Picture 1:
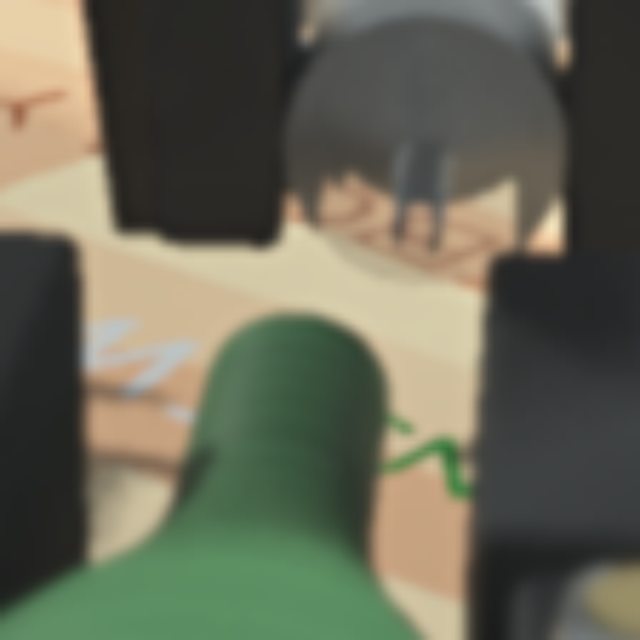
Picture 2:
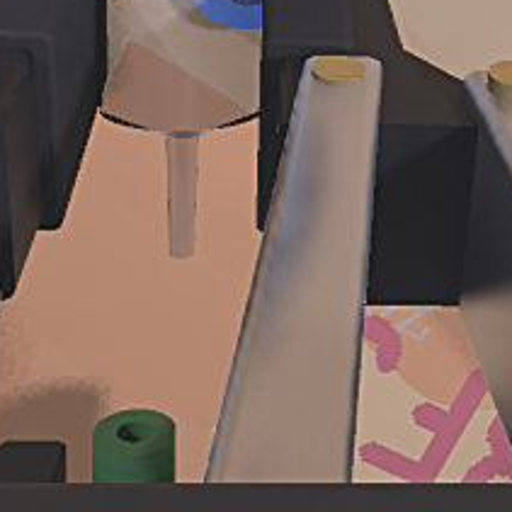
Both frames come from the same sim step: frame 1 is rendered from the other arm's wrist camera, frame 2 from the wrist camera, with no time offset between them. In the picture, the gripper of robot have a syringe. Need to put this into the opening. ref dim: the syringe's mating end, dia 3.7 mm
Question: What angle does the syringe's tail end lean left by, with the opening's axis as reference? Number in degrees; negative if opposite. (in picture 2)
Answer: +1

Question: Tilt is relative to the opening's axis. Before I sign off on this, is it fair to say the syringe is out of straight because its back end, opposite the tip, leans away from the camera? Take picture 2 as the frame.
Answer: Yes

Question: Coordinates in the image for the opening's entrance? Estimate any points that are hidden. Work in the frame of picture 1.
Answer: (297, 397)

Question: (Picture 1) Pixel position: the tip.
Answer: (417, 236)

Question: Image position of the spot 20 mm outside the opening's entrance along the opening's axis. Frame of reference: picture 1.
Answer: (327, 254)

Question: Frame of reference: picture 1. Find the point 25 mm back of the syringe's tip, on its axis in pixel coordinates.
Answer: (428, 119)

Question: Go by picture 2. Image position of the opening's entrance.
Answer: (134, 431)

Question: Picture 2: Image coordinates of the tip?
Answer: (181, 253)

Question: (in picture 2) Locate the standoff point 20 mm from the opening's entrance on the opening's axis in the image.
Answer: (136, 275)

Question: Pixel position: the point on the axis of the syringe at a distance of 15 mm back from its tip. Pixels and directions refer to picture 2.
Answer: (182, 127)

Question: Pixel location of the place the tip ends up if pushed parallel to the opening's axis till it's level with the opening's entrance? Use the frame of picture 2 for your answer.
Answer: (177, 432)

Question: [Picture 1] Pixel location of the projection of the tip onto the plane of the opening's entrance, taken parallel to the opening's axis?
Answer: (395, 397)
